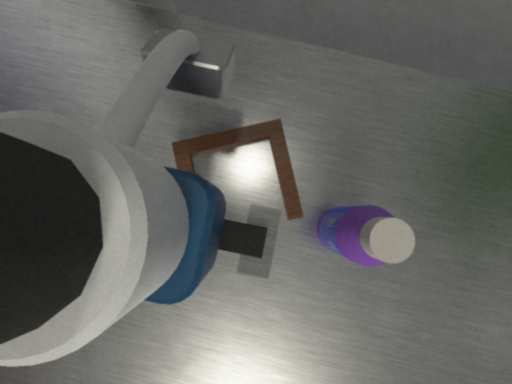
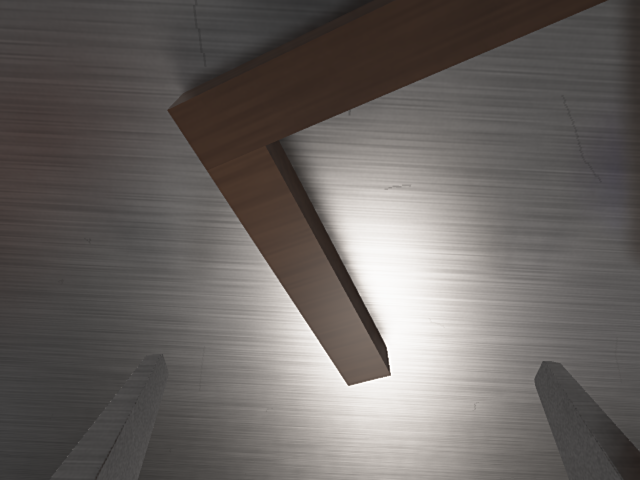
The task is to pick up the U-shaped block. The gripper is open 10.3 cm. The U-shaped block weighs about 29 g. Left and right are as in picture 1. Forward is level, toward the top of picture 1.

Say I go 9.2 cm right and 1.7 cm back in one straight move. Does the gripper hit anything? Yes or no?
Yes
